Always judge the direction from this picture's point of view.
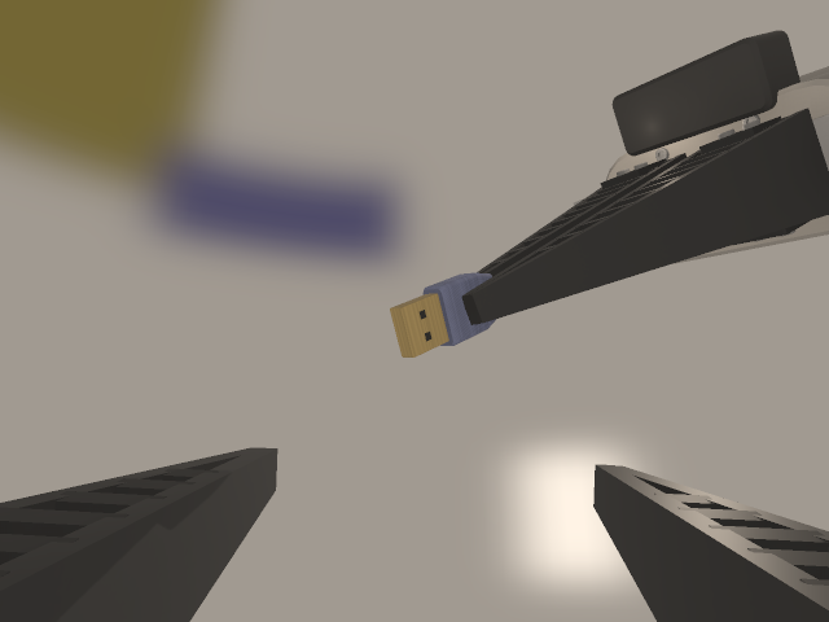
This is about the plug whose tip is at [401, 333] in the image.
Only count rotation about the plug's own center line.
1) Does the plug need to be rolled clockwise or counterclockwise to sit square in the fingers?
Counterclockwise
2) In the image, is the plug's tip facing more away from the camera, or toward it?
Toward
